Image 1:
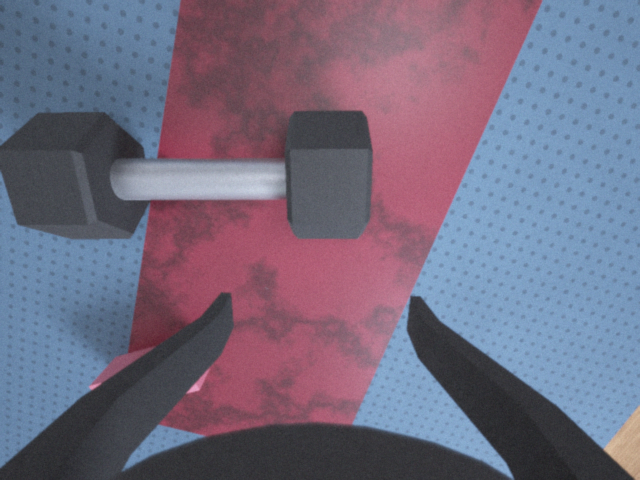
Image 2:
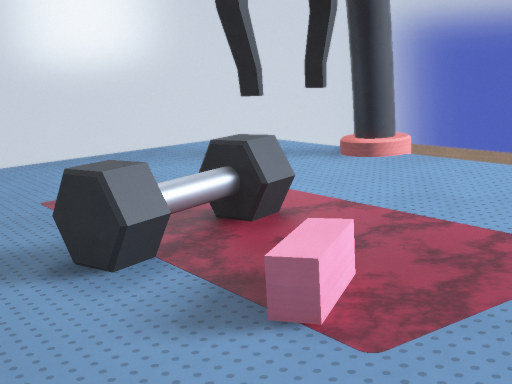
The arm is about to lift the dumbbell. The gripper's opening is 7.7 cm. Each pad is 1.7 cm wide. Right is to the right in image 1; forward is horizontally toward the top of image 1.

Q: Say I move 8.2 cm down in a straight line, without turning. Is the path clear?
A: Yes.
